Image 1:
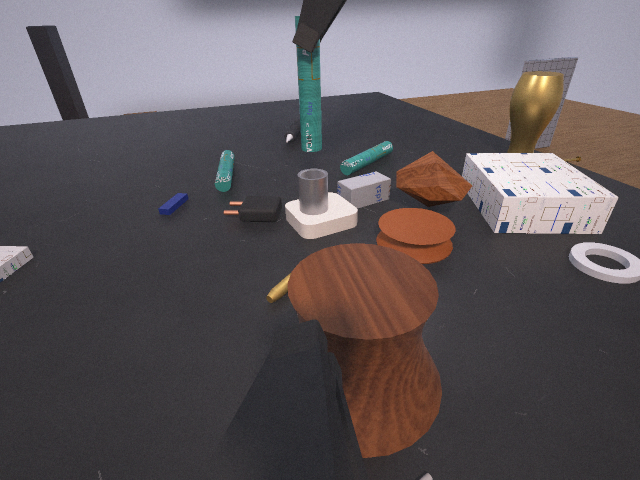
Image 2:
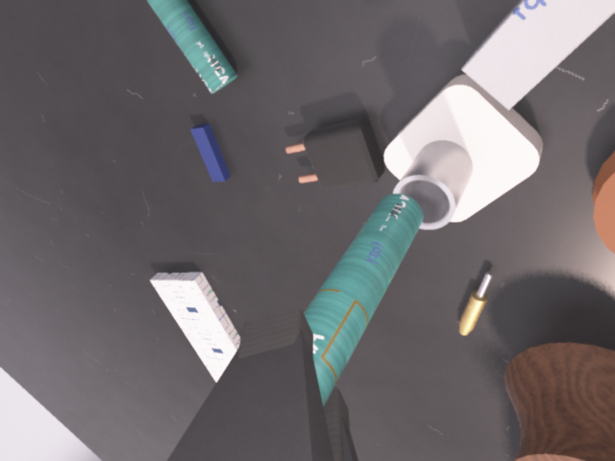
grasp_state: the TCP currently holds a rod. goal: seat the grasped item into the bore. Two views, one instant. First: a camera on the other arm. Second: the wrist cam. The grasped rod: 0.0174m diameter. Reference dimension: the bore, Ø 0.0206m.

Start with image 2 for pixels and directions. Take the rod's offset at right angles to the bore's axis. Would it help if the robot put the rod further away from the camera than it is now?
Yes
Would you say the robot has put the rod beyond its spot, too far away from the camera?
No
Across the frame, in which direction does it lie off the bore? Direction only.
left
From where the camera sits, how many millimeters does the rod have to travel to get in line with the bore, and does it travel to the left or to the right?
5.6 mm, to the right
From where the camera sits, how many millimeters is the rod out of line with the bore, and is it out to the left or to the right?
5.6 mm, to the left
